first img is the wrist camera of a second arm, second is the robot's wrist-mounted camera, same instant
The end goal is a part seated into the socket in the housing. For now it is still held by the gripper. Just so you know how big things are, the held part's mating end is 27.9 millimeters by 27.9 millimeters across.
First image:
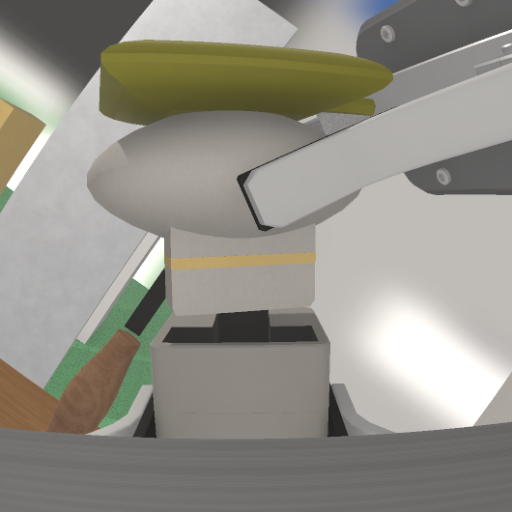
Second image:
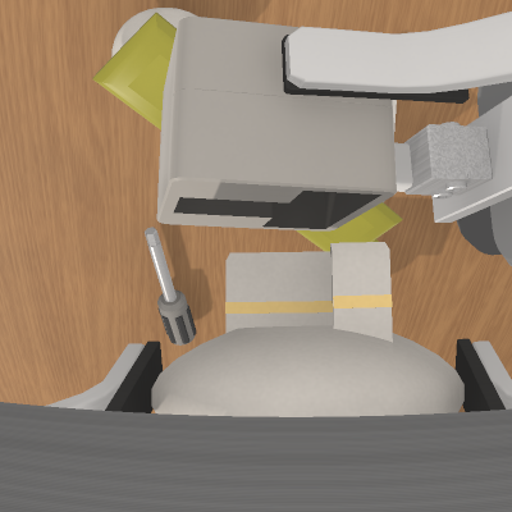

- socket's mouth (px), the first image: [241, 324]
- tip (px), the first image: [228, 298]
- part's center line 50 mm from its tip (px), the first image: [225, 64]
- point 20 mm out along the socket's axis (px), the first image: [240, 237]
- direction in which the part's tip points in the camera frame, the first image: [0.01, 0.99, 0.12]
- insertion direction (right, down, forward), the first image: [0.01, 0.99, 0.11]
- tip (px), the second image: [305, 255]
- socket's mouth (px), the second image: [265, 210]
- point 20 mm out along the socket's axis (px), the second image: [265, 323]
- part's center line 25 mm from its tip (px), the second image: [307, 393]
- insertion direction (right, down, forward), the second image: [-0.01, -0.96, 0.27]
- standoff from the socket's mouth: 7.5 mm
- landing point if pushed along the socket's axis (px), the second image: [305, 214]
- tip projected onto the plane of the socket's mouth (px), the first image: [229, 332]
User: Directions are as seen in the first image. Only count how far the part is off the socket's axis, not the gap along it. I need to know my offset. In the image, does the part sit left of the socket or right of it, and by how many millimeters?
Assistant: Left of it, 2.8 mm
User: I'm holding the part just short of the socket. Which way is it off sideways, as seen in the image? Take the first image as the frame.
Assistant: Left.
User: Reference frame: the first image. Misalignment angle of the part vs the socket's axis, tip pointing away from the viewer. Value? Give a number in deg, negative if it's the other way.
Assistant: 0
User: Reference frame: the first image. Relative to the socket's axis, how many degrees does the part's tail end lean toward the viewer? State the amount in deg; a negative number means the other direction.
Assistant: 0
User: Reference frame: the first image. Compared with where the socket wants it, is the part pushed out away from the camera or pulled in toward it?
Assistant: Pulled in
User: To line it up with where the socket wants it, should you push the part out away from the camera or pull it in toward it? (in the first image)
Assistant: Push out
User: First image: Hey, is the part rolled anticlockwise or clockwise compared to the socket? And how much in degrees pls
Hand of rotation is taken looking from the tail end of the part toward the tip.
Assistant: anticlockwise, 17°
